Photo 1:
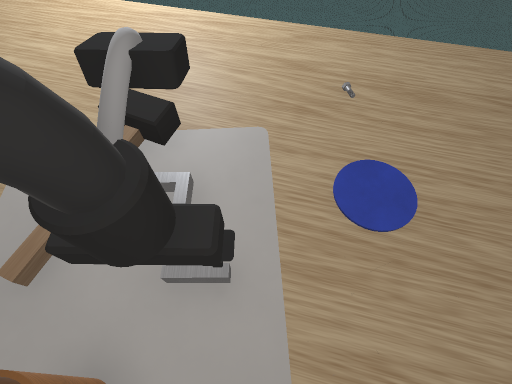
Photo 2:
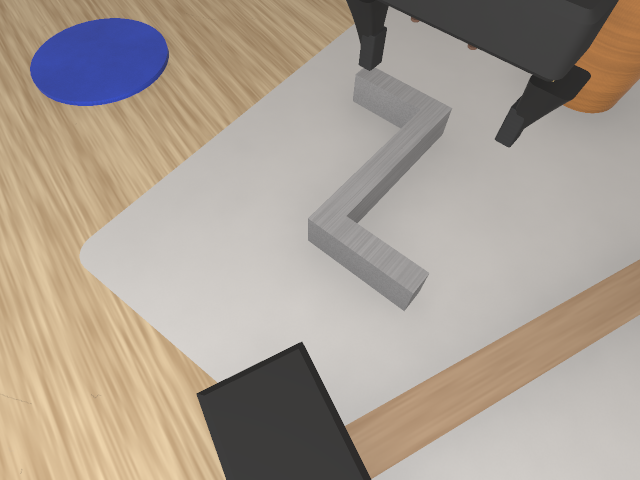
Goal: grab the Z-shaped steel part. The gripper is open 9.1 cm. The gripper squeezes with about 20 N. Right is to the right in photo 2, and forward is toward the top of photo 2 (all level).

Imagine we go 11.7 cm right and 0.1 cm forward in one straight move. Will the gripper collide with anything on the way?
Yes.
